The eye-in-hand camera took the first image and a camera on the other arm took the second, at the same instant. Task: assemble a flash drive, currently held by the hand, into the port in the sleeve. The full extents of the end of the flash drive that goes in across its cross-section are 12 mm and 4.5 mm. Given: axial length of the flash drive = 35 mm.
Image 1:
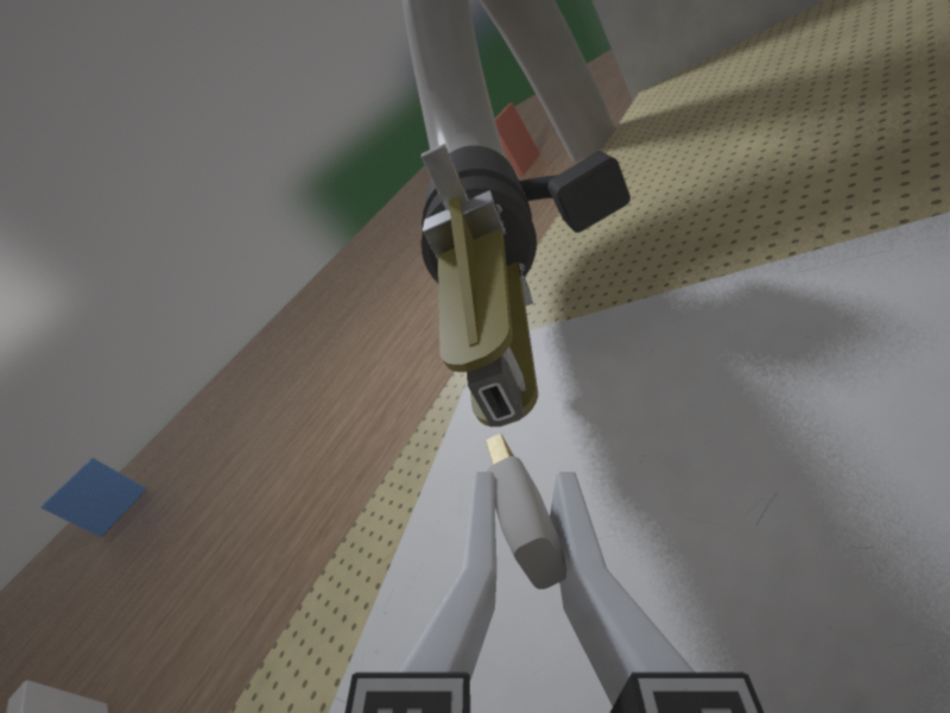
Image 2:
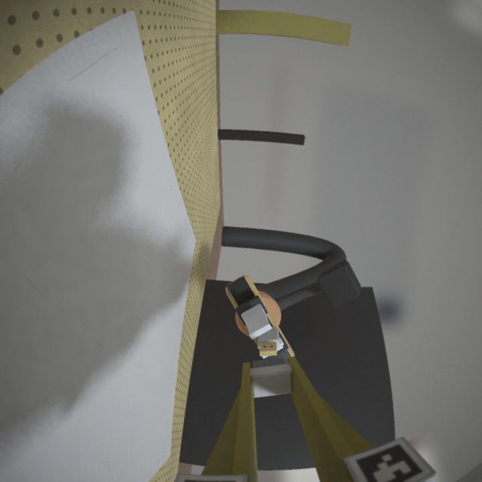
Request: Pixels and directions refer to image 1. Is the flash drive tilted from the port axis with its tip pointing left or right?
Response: left

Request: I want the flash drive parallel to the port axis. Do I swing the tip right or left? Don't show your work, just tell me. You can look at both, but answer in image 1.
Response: right

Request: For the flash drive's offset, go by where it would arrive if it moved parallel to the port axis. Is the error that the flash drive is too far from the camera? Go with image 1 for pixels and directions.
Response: No

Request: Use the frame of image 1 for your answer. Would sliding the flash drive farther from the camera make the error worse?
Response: No

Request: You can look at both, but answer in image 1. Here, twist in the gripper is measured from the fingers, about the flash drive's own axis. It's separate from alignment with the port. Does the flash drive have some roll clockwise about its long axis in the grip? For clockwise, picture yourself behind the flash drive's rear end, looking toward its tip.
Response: no

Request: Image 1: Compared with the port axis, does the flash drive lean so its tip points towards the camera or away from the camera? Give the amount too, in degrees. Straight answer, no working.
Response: 10° away

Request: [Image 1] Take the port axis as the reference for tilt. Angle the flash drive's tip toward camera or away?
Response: toward
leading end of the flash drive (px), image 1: (502, 452)
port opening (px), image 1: (496, 402)
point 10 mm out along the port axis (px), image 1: (499, 425)
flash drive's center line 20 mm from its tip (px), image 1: (521, 507)
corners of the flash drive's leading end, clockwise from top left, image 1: (485, 440), (500, 432), (519, 464), (504, 471)
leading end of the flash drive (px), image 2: (268, 353)
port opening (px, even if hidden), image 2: (268, 367)
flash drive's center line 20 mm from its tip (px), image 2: (268, 339)
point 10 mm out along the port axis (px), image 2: (267, 361)
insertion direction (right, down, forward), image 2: [-0.02, -0.09, -1.00]
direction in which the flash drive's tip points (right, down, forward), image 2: [-0.11, 0.12, -0.99]
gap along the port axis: 21.7 mm
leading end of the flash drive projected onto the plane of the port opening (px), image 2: (271, 365)
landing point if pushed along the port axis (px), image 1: (497, 398)
